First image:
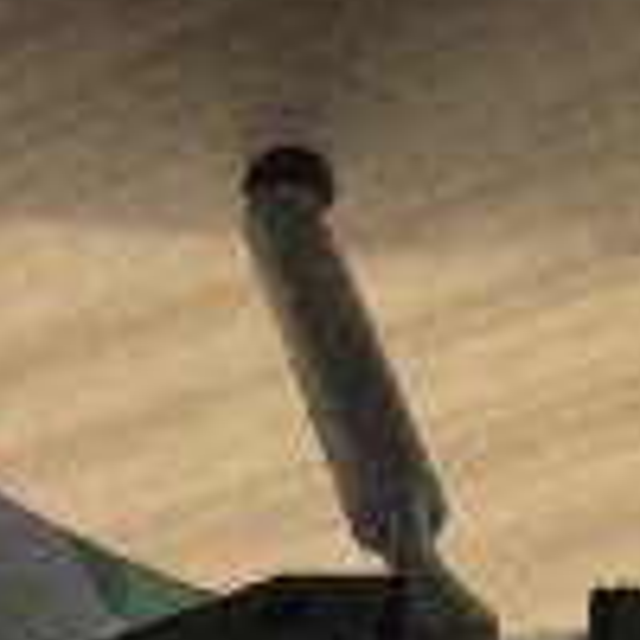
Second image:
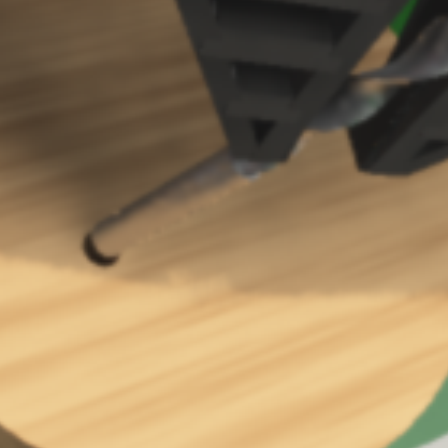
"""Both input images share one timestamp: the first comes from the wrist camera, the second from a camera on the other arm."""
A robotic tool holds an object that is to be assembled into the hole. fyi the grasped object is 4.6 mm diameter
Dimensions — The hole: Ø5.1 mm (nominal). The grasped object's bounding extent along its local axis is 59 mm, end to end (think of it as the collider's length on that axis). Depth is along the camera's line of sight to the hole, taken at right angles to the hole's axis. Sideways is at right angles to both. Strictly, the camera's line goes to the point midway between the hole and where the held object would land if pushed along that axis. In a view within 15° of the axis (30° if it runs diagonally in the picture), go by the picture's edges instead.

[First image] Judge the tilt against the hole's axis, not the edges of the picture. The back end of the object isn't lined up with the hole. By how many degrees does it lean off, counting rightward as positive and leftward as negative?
+15°
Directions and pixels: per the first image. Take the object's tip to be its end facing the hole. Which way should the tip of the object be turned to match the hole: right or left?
Right
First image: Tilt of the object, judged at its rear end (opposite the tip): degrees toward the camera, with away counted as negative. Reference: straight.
-2°
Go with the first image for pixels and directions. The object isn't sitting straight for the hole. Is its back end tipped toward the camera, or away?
Away
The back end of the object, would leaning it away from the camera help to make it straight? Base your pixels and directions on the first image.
No
